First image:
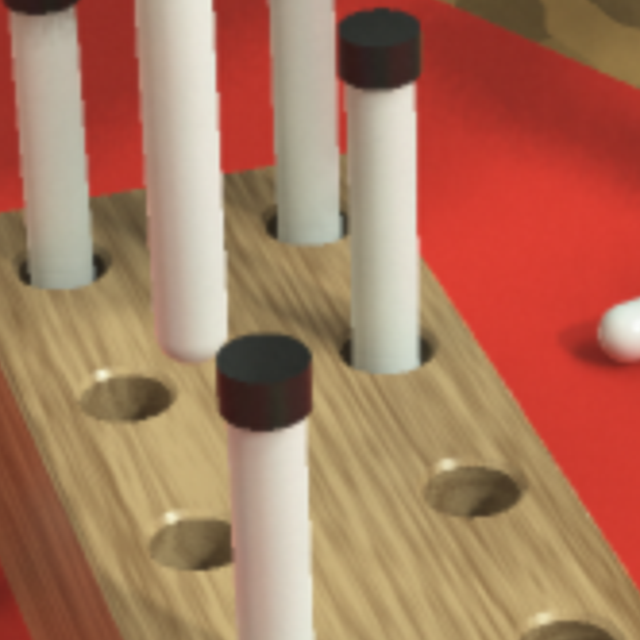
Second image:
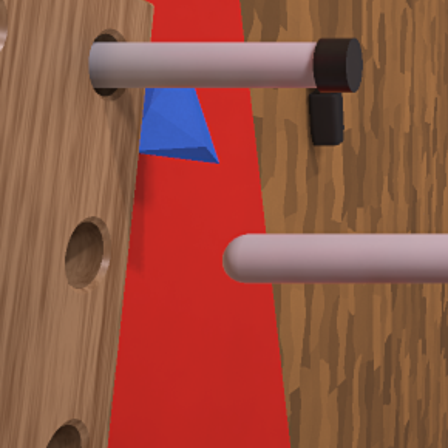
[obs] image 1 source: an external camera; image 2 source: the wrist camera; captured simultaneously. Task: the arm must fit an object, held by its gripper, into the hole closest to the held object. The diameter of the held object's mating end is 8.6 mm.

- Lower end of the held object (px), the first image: [193, 359]
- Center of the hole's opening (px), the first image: [197, 538]
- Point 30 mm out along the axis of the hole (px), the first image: [185, 325]
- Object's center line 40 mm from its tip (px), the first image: [176, 52]
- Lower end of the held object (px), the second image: [224, 258]
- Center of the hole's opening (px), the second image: [89, 254]
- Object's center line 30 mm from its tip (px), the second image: [392, 258]
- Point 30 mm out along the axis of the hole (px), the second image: [255, 254]
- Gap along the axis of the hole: 25 mm
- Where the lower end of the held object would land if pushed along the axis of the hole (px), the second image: [85, 258]
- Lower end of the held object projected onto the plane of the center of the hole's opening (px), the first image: [202, 535]

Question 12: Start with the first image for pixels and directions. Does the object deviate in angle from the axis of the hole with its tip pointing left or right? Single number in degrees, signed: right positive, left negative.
0

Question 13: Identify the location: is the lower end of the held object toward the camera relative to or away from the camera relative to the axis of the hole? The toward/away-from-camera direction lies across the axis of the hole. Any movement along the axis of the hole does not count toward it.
Away
